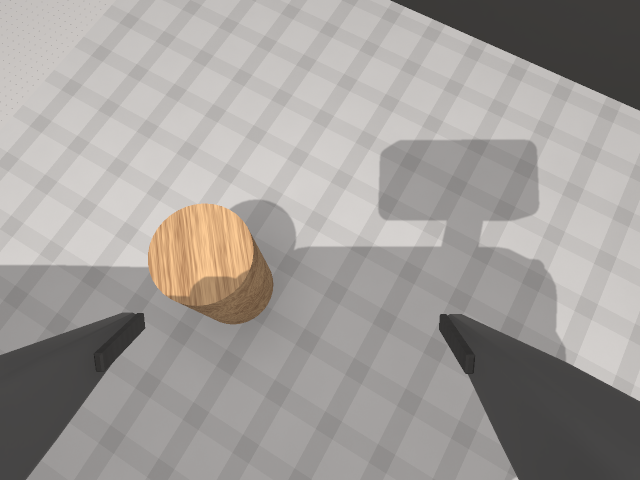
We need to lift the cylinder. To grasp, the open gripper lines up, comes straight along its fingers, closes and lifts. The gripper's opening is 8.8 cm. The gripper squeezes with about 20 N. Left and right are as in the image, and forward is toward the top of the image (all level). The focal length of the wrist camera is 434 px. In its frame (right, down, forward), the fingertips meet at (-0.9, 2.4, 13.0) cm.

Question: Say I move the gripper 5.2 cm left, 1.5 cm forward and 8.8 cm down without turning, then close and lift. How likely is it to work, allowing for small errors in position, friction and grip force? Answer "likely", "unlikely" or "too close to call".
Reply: unlikely

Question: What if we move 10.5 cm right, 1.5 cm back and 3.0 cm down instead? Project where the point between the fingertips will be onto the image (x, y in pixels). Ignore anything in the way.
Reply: (594, 373)
